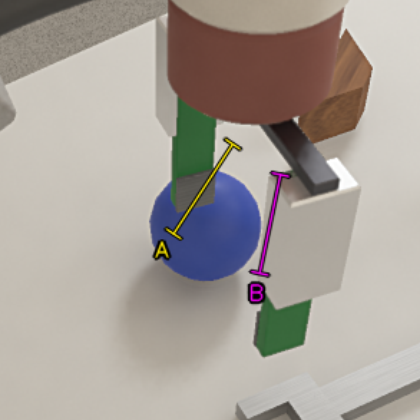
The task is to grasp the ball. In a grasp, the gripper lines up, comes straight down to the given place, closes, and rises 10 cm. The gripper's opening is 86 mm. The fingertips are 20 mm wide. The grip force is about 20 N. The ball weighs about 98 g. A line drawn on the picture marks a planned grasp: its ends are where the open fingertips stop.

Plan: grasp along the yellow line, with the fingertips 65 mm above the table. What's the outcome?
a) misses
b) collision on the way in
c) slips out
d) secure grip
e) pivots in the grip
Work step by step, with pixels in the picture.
Open fingertips: [173, 233] and [232, 144]
Way in: clear.
The fingers overlap it by 2 mm from their tips.
They meet a corner or a slope.
That's too steep for friction to hold.
Answer: c
